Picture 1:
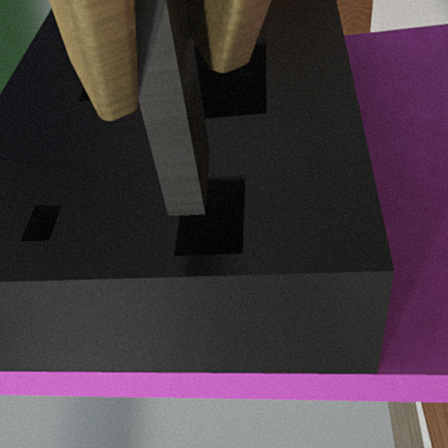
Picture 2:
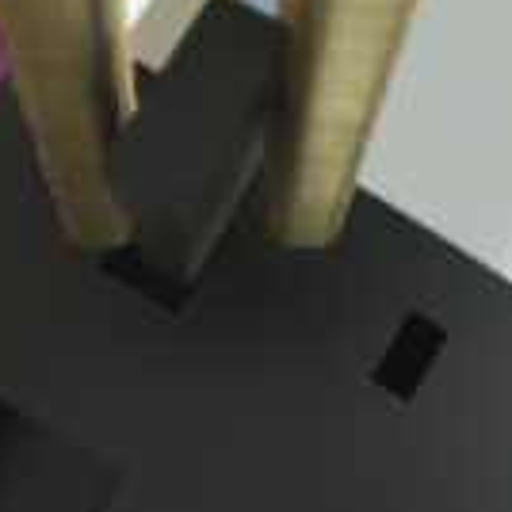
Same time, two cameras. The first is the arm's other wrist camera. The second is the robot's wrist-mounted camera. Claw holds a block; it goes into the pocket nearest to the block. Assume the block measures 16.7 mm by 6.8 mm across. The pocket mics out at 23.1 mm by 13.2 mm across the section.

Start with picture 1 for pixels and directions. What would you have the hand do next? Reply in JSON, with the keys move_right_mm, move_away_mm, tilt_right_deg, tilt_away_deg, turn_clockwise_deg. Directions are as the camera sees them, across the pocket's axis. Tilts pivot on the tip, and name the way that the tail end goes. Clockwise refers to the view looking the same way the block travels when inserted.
{"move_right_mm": 3.1, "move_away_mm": 0.6, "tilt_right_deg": 0, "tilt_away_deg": 5, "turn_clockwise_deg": 0}
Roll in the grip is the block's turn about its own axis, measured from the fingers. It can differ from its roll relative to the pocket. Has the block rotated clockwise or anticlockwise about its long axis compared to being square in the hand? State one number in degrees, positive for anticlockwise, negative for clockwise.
-30
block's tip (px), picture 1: (190, 183)
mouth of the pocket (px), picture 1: (211, 213)
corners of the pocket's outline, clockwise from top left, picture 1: (185, 178), (245, 174), (242, 253), (173, 256)
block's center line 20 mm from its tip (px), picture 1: (172, 96)
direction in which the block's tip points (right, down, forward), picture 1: [0.17, 0.63, 0.76]
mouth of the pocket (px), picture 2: (179, 219)
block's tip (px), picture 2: (200, 216)
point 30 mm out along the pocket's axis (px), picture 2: (164, 194)
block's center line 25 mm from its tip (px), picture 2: (199, 174)
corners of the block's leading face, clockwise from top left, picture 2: (209, 149), (255, 175), (190, 285), (144, 259)
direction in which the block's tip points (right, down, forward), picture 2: [-0.02, -0.12, 0.99]
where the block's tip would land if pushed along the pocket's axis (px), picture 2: (202, 222)
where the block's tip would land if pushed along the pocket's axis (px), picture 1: (197, 217)
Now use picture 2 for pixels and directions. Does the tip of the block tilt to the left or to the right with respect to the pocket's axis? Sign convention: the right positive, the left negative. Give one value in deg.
-2
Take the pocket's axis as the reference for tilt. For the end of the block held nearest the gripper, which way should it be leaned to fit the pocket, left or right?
left
